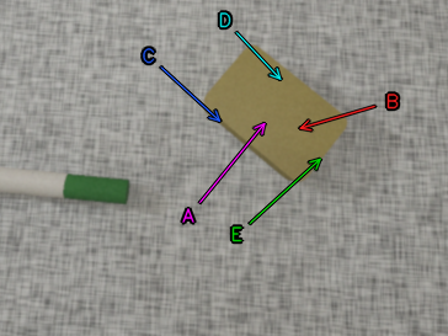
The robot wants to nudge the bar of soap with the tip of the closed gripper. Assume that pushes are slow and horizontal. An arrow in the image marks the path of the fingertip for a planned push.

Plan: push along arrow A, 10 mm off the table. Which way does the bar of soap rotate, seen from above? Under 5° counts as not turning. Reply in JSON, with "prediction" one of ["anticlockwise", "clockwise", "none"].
{"prediction": "none"}
